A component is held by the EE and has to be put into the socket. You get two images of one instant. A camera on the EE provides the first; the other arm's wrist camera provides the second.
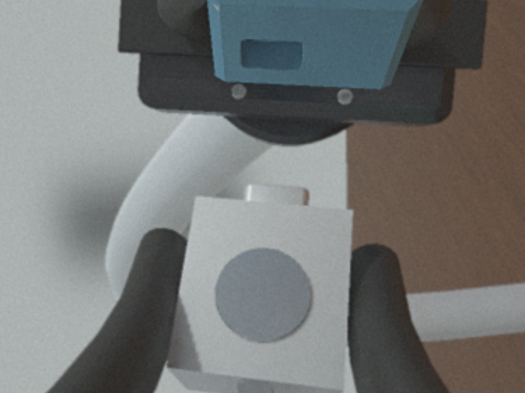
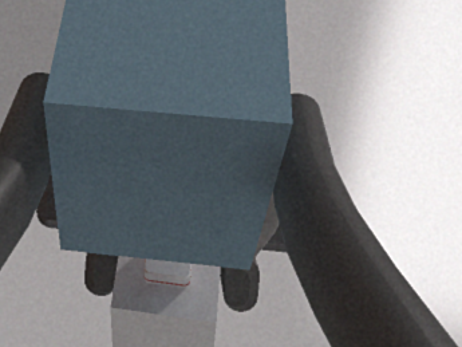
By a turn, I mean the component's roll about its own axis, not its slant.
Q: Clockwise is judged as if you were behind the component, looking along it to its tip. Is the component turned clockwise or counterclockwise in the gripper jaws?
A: counterclockwise
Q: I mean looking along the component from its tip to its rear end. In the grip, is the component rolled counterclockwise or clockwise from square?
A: clockwise
